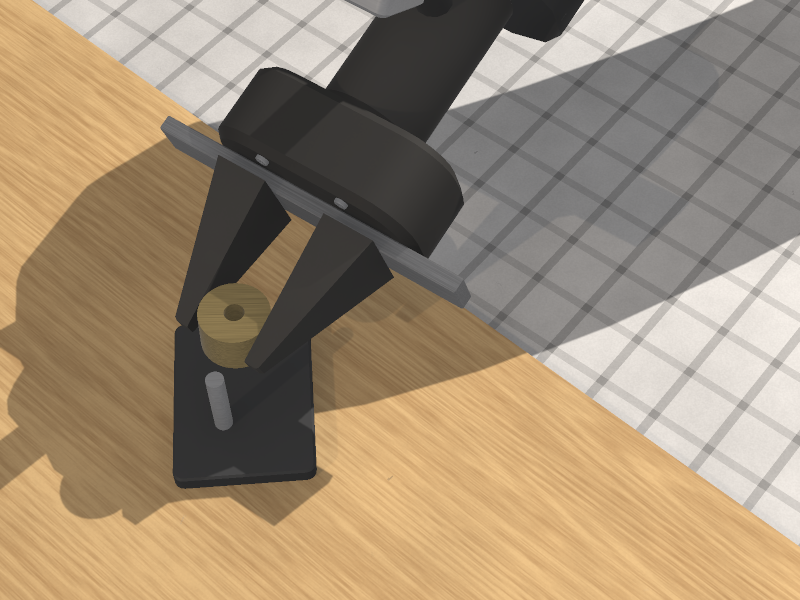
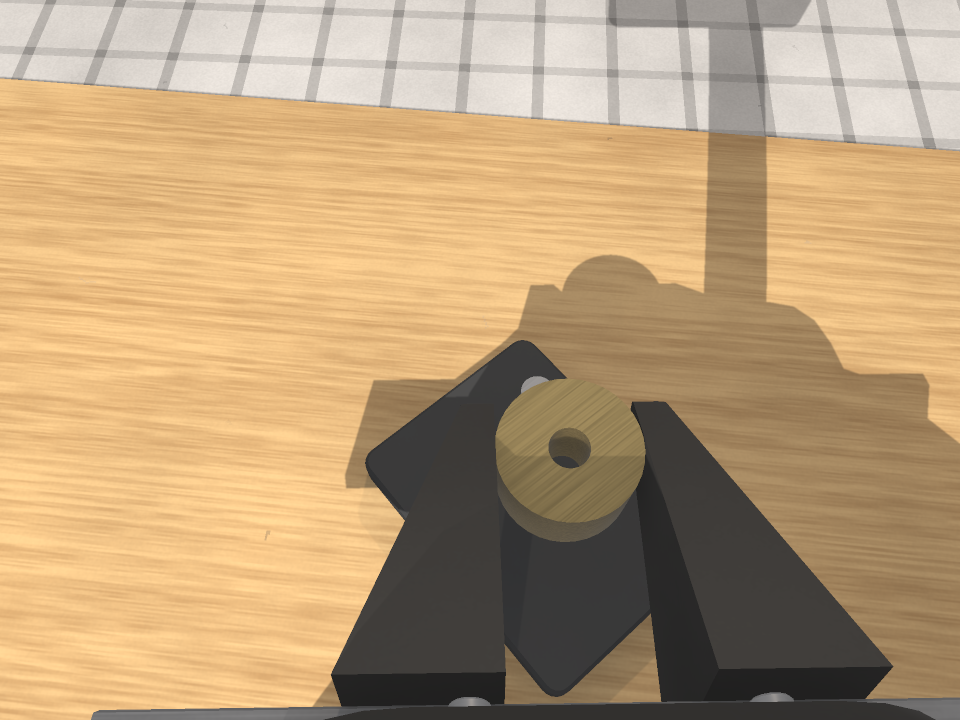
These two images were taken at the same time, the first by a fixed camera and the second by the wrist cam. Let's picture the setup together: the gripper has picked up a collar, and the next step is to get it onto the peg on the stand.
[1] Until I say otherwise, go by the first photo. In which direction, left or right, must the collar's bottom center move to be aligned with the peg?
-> left
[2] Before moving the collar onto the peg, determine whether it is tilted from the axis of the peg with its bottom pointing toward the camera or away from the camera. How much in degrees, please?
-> toward, 1°
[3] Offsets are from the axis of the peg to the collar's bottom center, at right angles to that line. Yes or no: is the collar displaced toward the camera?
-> No
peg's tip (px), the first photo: [214, 379]
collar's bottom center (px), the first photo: [237, 338]
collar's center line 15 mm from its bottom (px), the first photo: [234, 314]
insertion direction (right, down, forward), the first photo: [0.02, 0.57, 0.82]
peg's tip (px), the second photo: [537, 391]
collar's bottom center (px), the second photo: [562, 474]
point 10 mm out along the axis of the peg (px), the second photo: [541, 369]
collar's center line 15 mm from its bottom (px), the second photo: [569, 449]
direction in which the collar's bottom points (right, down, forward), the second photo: [0.02, 0.41, 0.91]
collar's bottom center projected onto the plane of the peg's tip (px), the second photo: [562, 475]
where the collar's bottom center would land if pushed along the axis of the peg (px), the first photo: [237, 339]
